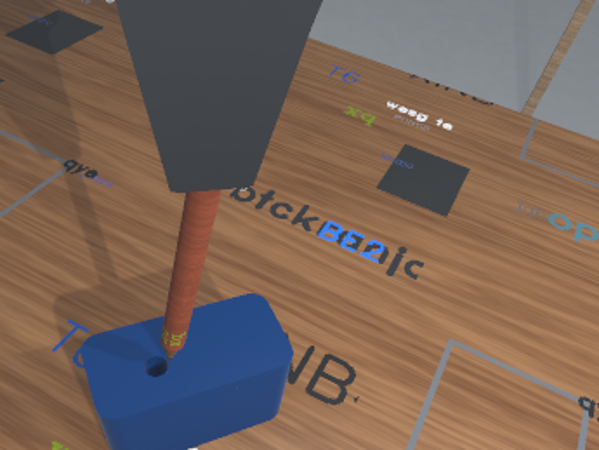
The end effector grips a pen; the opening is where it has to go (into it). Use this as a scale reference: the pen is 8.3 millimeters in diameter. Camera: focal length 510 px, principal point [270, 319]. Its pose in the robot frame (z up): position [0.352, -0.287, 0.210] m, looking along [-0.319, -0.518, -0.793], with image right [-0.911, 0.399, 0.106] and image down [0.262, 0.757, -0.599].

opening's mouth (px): [156, 366]
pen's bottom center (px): [168, 359]
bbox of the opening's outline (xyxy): [144, 356, 168, 376]
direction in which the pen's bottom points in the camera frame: [-0.26, 0.57, 0.78]
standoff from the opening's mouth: 3.6 mm
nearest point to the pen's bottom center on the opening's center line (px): [155, 361]
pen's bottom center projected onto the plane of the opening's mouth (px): [169, 365]
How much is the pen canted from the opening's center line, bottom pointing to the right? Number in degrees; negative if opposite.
-9
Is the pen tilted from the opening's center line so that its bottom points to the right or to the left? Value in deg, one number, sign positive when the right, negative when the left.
-9
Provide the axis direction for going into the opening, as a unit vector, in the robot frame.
[0.00, 0.00, -1.00]
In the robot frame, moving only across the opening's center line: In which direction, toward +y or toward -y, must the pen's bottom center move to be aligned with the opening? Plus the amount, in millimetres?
-y, 1.1 mm
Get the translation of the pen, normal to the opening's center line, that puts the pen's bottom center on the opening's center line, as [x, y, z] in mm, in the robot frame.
[4.7, -1.1, 0.0]
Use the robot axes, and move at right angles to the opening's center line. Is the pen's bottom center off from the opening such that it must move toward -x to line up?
no
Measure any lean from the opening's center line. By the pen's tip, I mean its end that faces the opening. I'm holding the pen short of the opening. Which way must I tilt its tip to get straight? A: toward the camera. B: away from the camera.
A
